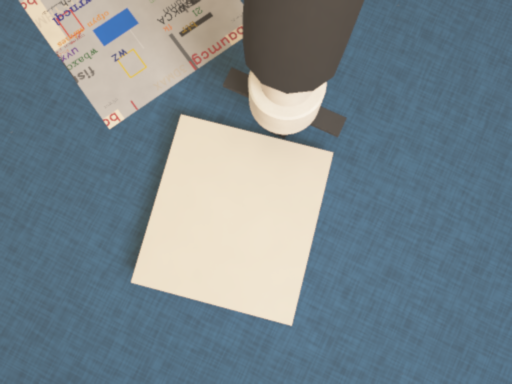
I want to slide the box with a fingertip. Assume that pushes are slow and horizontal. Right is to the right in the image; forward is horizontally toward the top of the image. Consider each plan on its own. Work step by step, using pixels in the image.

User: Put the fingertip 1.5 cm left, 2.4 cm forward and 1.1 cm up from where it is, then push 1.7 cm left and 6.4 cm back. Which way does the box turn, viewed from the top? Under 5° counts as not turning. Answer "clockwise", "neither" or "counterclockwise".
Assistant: Center of mass: (235, 217)
Path: (266, 106) to (251, 163)
Looking along the push, its line passes 0.1 cm left of the center of mass.
That leaves almost no lever to turn it.
Answer: neither

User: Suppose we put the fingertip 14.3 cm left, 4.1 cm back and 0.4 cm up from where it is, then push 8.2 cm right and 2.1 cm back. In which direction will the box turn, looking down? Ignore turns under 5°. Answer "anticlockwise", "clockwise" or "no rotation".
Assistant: Center of mass: (235, 217)
Path: (148, 166) to (224, 185)
Looking along the push, its line passes 3.1 cm left of the center of mass.
Pushing on the left turns it clockwise.
Answer: clockwise

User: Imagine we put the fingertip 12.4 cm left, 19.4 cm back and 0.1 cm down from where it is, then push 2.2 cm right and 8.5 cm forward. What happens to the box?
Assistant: Center of mass: (235, 217)
Path: (162, 311) to (185, 229)
Looking along the push, its line passes 4.9 cm left of the center of mass.
Pushing on the left turns it clockwise.
Answer: It slides, and turns clockwise by about 20° (seen from above).

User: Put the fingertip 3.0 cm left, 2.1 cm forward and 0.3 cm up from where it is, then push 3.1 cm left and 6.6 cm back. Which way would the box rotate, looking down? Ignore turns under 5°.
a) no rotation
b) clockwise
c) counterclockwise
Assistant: Center of mass: (235, 217)
Path: (252, 111) to (224, 169)
Looking along the push, its line passes 3.4 cm right of the center of mass.
Pushing on the right turns it counterclockwise.
Answer: c

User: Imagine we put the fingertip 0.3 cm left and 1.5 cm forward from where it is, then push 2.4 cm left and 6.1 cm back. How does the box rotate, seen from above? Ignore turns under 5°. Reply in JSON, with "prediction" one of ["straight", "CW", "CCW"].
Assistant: Center of mass: (235, 217)
Path: (277, 117) to (255, 170)
Looking along the push, its line passes 0.1 cm left of the center of mass.
That leaves almost no lever to turn it.
Answer: {"prediction": "straight"}

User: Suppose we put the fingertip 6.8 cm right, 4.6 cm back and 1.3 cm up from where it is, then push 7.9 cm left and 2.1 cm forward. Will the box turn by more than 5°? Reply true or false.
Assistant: Center of mass: (235, 217)
Path: (344, 168) to (269, 149)
Looking along the push, its line passes 8.0 cm right of the center of mass.
Pushing on the right turns it counterclockwise.
Answer: true

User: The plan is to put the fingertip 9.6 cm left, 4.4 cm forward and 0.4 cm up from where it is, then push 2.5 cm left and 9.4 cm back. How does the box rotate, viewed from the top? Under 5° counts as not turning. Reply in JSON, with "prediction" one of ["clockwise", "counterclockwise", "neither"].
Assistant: Center of mass: (235, 217)
Path: (193, 90) to (168, 174)
Looking along the push, its line passes 8.2 cm right of the center of mass.
Pushing on the right turns it counterclockwise.
Answer: {"prediction": "counterclockwise"}

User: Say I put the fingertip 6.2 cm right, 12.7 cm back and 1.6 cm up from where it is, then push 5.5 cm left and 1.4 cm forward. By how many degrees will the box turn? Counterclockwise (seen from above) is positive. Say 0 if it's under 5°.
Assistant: Center of mass: (235, 217)
Path: (342, 245) to (288, 231)
Looking along the push, its line passes 0.1 cm left of the center of mass.
That leaves almost no lever to turn it.
Answer: 0
